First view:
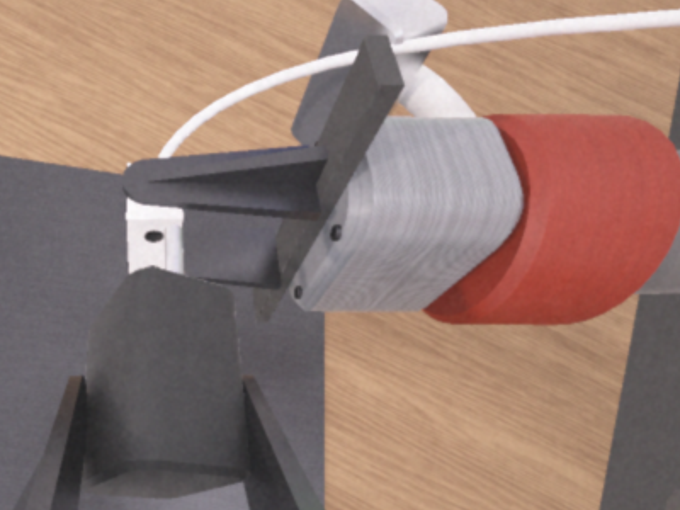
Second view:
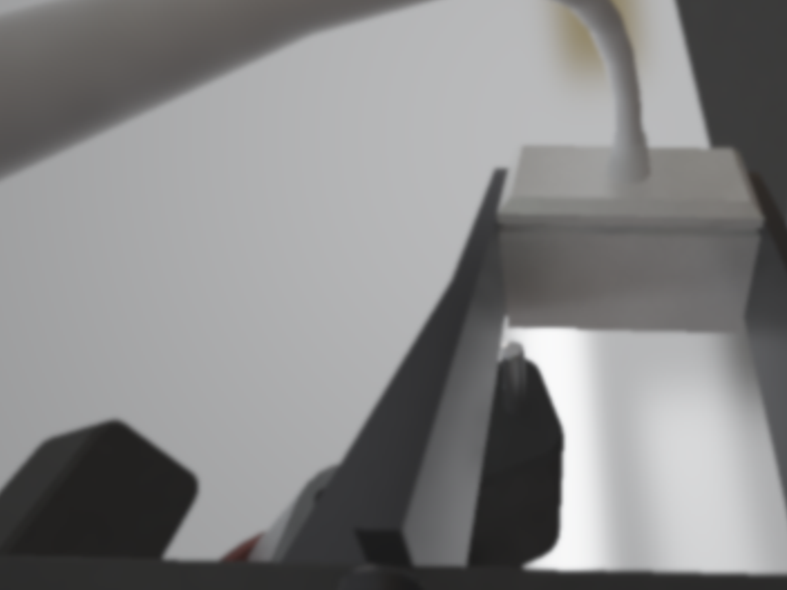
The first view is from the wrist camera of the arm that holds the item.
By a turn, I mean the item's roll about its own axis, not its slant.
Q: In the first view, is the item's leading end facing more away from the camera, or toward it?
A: away
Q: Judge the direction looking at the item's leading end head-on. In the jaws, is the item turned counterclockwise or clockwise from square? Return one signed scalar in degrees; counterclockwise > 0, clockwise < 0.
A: 24
